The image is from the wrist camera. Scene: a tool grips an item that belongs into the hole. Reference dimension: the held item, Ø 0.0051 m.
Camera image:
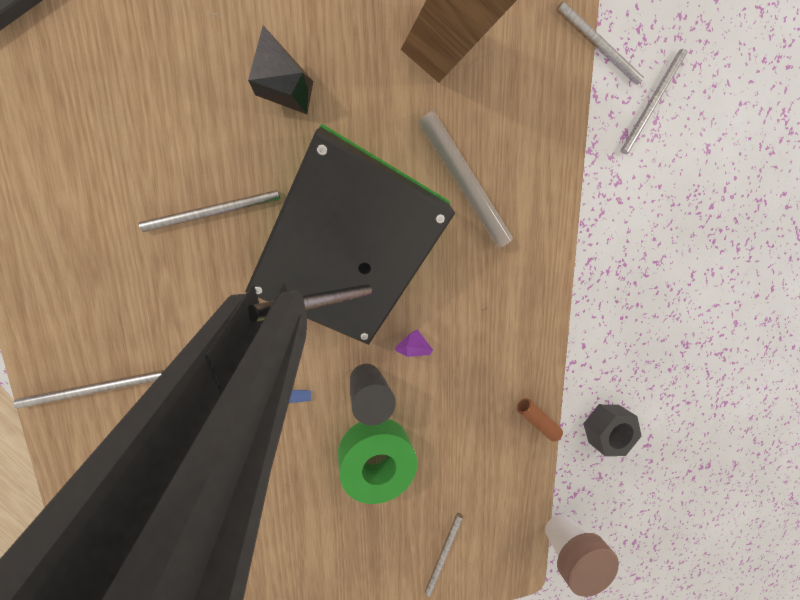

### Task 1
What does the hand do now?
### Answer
Swing the item's rear end 30° to the right and 20° further from the camera, pivoting on its tip. Shift the item 1.5 mm to the left and 2.8 mm nearer to the camera. Then slide it straight in.
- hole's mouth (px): (364, 268)
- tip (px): (366, 289)
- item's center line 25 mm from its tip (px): (335, 296)
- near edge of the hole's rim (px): (364, 262)
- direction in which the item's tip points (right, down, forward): [0.41, -0.13, 0.90]
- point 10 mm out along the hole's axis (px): (364, 277)
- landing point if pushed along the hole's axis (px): (367, 273)
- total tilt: 35°
